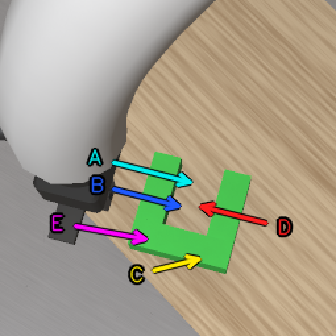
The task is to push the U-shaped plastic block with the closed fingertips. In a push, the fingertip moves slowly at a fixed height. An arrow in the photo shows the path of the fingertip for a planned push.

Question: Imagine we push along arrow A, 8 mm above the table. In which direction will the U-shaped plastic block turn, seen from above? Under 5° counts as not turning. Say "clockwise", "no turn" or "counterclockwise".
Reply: clockwise

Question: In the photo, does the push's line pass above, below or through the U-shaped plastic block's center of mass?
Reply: Above it

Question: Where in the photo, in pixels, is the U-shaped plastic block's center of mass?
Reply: (188, 218)
